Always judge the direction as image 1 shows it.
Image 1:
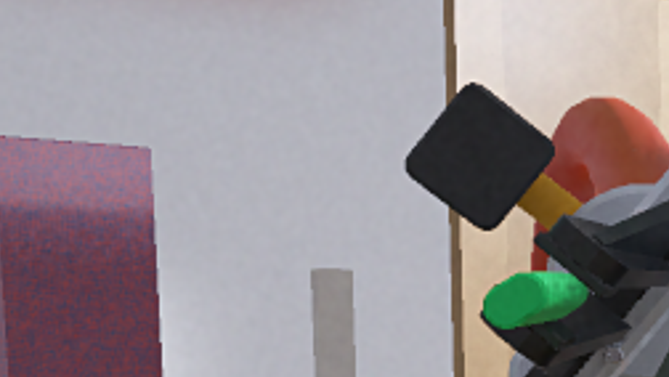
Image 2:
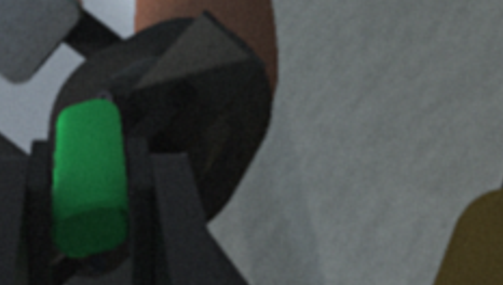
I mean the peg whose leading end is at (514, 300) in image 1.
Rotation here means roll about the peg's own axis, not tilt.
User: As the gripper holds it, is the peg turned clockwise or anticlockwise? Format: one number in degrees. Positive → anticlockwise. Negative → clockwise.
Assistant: -17
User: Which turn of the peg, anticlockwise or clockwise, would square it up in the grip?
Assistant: Anticlockwise
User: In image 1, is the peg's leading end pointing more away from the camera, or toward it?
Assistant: Toward
